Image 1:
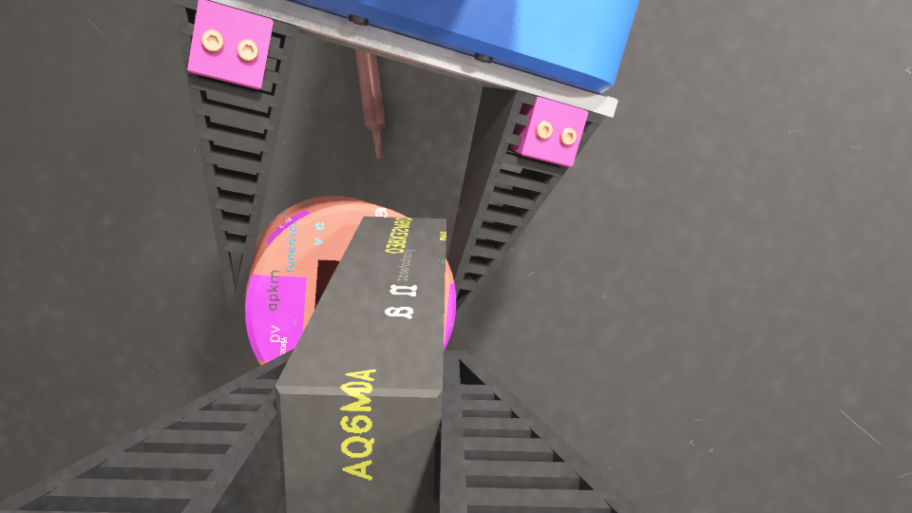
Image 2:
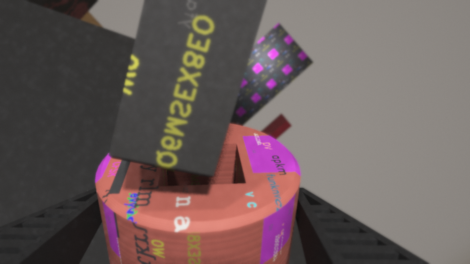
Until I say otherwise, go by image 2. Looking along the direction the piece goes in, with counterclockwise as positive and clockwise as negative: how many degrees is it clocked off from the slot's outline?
6°
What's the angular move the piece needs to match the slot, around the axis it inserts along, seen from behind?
6 degrees clockwise
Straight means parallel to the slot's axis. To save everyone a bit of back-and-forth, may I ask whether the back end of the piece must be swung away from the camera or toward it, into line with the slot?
Toward
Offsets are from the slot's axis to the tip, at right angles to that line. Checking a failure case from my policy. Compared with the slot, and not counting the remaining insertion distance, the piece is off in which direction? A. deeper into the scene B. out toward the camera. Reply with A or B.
B
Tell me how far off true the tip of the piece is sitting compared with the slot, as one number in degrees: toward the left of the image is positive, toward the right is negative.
17°
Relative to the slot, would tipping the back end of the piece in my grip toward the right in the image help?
No
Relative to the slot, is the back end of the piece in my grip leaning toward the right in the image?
Yes
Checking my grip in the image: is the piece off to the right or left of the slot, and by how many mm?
Left, 10.4 mm
